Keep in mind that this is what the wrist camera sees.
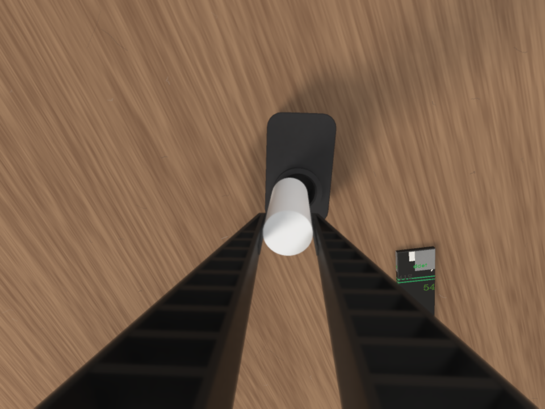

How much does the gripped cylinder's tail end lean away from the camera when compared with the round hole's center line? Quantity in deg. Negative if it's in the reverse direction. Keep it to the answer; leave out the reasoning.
2
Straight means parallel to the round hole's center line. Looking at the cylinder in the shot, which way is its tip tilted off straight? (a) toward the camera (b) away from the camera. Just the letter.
a
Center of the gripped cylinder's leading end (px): (289, 195)
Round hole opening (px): (297, 192)
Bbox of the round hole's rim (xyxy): [280, 175, 315, 209]
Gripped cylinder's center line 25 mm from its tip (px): (288, 209)
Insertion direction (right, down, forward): [0.05, -0.31, 0.95]
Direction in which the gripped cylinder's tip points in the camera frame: [0.07, -0.35, 0.94]
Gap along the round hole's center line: 5.2 mm
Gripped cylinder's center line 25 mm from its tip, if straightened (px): (289, 207)
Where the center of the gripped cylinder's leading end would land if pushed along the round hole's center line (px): (289, 192)
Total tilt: 3 degrees
